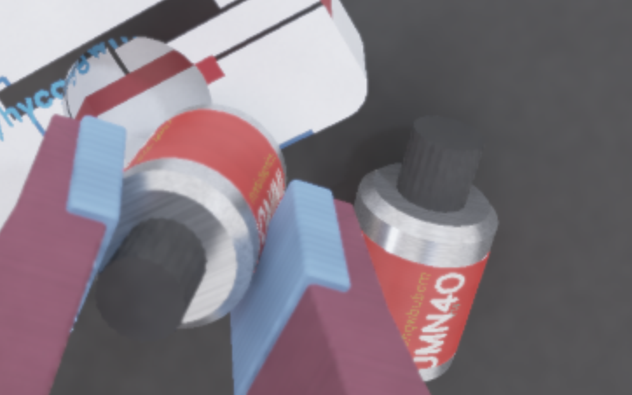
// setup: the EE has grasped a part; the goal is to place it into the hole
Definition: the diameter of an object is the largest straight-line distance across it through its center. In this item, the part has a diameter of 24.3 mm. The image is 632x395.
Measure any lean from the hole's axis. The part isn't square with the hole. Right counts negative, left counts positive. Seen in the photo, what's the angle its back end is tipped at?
9°

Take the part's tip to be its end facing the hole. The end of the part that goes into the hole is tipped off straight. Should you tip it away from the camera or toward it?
toward

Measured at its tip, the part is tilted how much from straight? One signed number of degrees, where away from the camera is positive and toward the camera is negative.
+5°

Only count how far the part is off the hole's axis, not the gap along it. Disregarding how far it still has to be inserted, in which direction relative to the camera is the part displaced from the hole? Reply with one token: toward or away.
away

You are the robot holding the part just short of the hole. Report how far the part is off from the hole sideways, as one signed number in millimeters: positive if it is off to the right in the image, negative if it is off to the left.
+16 mm

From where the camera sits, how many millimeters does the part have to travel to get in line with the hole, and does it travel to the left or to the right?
16 mm, to the left

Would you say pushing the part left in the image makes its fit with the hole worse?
No
